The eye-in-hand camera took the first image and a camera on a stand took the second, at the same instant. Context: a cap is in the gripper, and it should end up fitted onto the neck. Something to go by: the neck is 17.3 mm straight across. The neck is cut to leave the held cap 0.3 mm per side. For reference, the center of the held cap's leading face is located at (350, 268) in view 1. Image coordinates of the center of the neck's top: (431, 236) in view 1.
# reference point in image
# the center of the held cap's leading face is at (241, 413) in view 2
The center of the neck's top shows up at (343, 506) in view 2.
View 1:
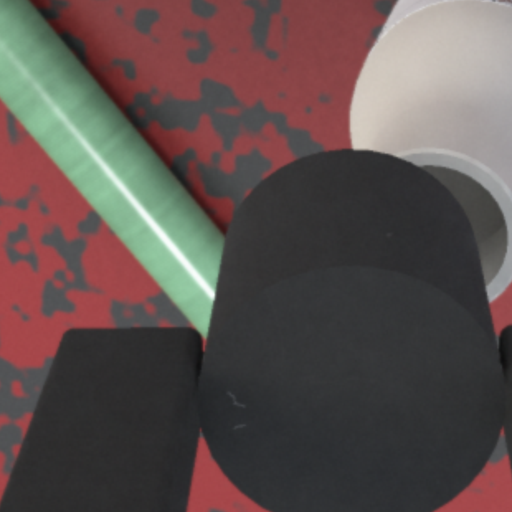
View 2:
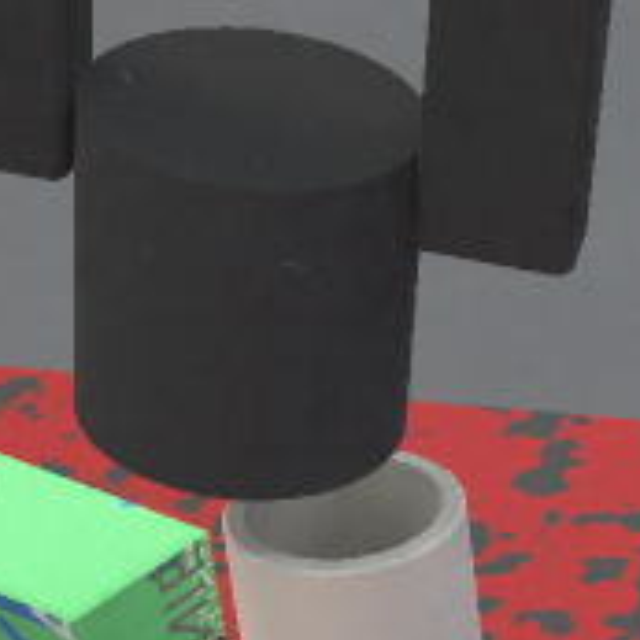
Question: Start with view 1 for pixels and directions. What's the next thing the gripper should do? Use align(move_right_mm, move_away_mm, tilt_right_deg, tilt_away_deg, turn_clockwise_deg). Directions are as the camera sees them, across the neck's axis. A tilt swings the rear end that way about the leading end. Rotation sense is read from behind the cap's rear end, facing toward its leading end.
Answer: align(6.0, -2.0, -10, 3, 0)
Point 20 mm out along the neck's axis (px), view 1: (401, 337)
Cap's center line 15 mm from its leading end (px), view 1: (350, 349)
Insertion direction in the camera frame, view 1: [0.18, -0.44, 0.88]
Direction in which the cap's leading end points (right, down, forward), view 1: [0.01, -0.44, 0.90]
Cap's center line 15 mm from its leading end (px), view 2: (249, 223)
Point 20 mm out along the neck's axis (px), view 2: (309, 254)
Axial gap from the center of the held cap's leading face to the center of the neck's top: 0.008 m
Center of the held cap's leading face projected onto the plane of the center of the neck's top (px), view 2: (255, 504)
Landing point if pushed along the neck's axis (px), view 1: (363, 234)
